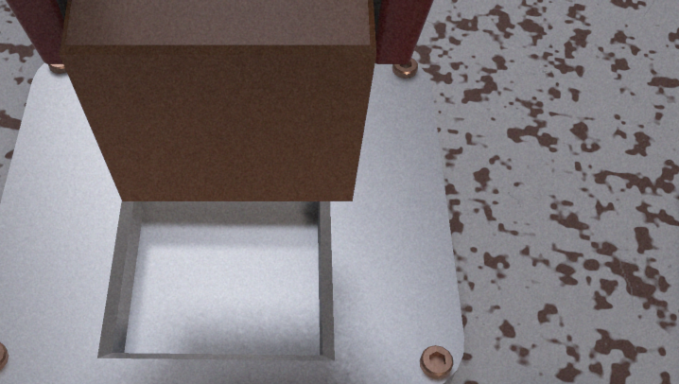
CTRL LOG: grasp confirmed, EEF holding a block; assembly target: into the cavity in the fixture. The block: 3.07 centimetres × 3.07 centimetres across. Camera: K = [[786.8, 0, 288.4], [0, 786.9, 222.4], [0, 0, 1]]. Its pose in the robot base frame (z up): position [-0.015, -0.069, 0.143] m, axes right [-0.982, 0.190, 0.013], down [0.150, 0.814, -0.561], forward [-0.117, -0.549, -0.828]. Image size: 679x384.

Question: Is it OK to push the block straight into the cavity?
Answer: No. Swing the block's upper end 9.0° away from the camera, pivoting on its lower end. Move the block 4.9 mm left. Then guide it straight in.
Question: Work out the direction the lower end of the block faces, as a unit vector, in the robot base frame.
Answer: [-0.04, -0.15, -0.99]
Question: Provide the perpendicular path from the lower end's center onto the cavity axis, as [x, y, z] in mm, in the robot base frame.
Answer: [4.8, -1.1, 0.0]
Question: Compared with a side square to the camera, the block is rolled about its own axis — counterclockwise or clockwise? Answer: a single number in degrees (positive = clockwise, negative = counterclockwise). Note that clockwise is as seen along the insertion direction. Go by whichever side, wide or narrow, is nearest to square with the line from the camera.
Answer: 6.3
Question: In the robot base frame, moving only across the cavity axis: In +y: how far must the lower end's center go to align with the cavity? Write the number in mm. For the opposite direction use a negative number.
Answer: -1.1
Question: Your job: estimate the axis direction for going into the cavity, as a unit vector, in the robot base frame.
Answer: [0.00, 0.00, -1.00]
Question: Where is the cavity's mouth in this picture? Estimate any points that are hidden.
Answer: [222, 258]
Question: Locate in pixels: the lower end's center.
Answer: [240, 107]
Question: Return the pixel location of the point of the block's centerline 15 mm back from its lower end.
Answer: [233, 40]
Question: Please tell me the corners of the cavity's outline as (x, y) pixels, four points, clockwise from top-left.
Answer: [134, 178], [320, 180], [323, 350], [109, 348]
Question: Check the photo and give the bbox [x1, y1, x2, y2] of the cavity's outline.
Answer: [109, 178, 323, 350]
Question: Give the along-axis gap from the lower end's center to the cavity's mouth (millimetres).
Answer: 41.4
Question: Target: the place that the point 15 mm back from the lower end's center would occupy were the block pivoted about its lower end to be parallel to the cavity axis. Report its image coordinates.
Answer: [236, 26]
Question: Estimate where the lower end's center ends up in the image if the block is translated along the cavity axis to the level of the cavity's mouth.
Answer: [249, 259]
